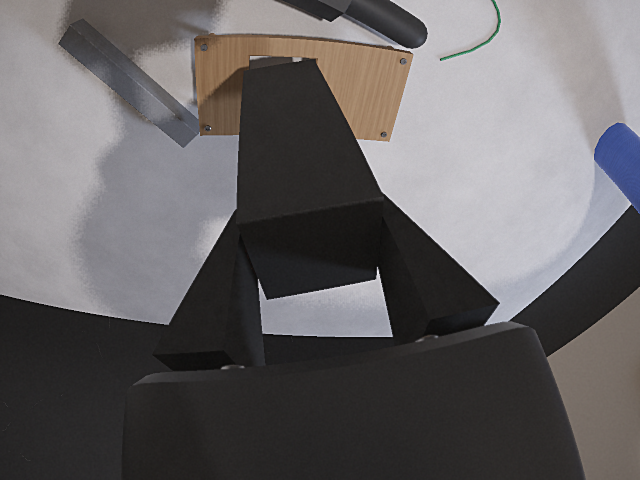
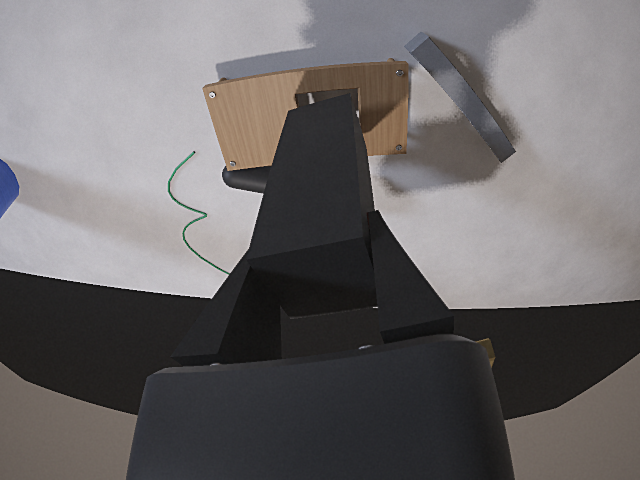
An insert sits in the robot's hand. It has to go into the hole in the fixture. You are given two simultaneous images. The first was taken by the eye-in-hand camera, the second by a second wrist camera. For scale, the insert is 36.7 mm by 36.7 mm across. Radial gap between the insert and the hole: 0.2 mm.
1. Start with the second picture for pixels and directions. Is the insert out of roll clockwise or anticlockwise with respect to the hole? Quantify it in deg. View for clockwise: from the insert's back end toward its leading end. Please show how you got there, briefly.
Across its leading end, its midline runs from (299, 136) to (358, 121)
Matched to the hole, that would run from (297, 131) to (359, 126)
So it's rolled about 12° anticlockwise
=> Anticlockwise, 12°
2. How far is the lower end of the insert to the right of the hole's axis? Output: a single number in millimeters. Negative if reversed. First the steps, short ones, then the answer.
Leading end at (328, 128), hole at (330, 118)
Gap along the axis ≈ 13.2 mm
Pushed straight in, it lands at (328, 119)
Its miss has a component of 2.1 px to the left
Scale that way ≈ 1.62 px/mm
Offset = 2.1 / 1.62 = 1.3 mm
=> -1.3
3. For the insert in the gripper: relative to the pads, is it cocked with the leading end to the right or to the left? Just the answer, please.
Right
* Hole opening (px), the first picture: (280, 87)
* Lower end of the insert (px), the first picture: (283, 95)
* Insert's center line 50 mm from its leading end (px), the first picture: (293, 141)
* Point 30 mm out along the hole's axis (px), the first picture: (282, 108)
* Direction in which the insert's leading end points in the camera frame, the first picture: [-0.17, -0.74, 0.65]
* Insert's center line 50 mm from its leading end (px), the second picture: (326, 176)
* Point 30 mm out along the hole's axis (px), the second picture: (331, 141)
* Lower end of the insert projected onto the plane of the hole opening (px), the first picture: (282, 86)
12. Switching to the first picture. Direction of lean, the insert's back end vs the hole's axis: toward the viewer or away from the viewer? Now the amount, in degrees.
0°
